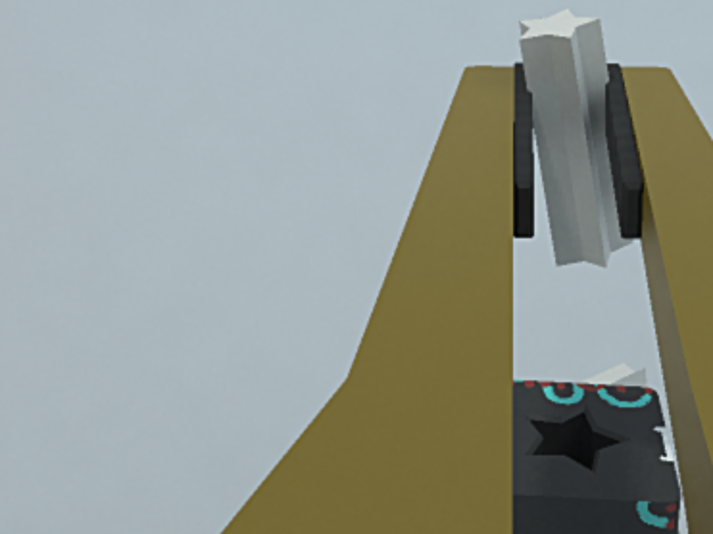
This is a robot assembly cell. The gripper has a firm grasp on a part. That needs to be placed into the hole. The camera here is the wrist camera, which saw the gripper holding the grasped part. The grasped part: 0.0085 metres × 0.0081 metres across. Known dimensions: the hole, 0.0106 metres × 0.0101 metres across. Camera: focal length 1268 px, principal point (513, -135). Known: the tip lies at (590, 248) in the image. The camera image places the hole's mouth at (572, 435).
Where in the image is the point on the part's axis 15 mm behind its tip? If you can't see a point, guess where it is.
(569, 114)

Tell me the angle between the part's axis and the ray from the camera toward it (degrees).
61

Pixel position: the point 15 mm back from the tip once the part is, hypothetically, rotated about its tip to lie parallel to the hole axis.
(602, 109)

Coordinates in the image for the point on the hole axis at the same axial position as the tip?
(589, 234)

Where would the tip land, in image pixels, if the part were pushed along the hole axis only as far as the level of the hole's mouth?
(572, 454)

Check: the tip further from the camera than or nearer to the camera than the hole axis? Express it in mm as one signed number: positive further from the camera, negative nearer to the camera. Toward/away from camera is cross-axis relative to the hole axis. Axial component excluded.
-3.3

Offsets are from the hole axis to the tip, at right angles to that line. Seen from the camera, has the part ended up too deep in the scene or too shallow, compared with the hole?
Too shallow

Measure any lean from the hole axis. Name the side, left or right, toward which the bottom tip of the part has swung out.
right

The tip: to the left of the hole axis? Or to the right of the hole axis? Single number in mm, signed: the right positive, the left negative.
0.2

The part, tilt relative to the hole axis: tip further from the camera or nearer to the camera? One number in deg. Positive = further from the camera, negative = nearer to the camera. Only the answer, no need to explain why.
5

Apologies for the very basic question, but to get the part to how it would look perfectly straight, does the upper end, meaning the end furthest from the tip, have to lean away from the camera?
Yes
